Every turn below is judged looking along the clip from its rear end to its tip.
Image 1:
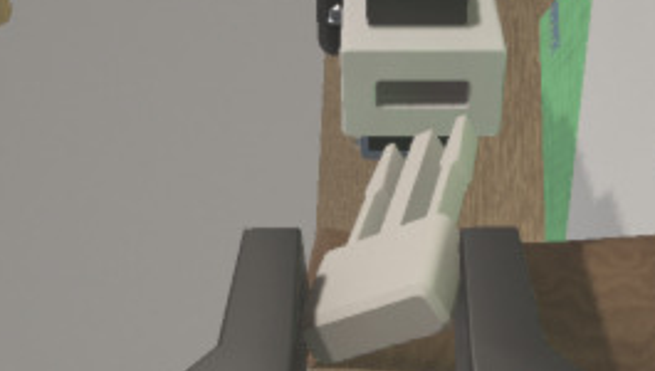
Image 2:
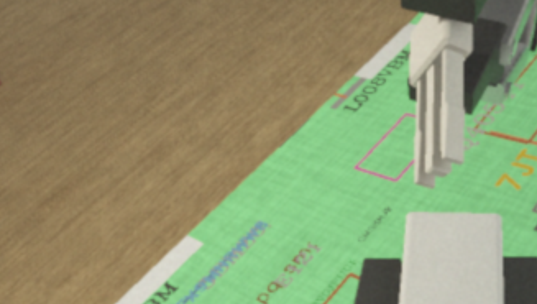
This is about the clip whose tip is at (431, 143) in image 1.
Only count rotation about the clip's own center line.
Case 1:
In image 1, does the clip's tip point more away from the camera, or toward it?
Away

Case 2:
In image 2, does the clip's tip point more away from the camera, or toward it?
Toward

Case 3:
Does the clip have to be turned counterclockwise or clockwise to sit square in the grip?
Clockwise

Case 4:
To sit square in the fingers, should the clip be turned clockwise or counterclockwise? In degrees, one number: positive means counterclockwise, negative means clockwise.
-30.5
